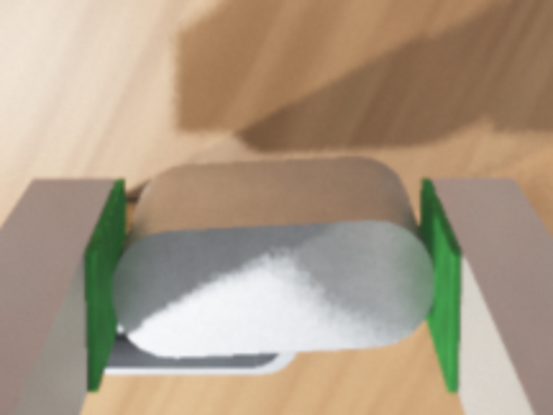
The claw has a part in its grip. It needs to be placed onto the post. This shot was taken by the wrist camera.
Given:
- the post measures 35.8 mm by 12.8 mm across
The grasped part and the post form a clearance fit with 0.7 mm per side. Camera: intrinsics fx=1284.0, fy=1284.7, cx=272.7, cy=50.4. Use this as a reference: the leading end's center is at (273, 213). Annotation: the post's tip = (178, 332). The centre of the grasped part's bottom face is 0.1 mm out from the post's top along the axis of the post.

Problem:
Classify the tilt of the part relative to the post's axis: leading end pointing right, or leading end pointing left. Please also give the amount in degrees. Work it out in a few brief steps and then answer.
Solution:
Leading end at (273, 213)
30 mm back along its center line: (273, 288)
If it were straight, that would be at (273, 288)
The difference has a component of 0.0 px left
At about 8.24 px/mm, that's 0.0 / 8.24 = 0.0 mm
Its back end leans asin(0.0 / 30) = 0° that way
Answer: 0 degrees
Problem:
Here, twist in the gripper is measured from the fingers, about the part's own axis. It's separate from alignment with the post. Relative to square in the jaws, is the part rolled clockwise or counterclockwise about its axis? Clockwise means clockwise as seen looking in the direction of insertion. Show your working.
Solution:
Across its leading end, its midline runs from (138, 220) to (408, 207)
Square in the fingers, that would run from (138, 213) to (408, 213)
So it's rolled about 3° counterclockwise
Answer: Counterclockwise
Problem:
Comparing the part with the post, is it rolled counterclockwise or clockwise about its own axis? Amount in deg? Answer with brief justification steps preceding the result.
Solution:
Across its leading end, its midline runs from (138, 220) to (408, 207)
Matched to the post, that would run from (138, 213) to (408, 213)
So it's rolled about 3° counterclockwise
Answer: Counterclockwise, 3 degrees
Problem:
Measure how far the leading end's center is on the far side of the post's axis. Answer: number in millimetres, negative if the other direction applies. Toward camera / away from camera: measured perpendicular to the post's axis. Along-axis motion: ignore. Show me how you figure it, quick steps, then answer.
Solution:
Leading end at (273, 213), post at (178, 332)
Gap along the axis ≈ 0.1 mm
Pushed straight on, it lands at (273, 213)
Its miss has a component of 128.1 px to the near side
Scale that way ≈ 6.55 px/mm
Offset = 128.1 / 6.55 = 19.6 mm
Answer: -19.6
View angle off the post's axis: 23 degrees
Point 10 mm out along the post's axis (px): (173, 361)
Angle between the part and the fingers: 0 degrees
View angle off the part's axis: 18 degrees
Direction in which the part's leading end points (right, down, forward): [0.00, -0.18, 0.98]
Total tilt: 0 degrees
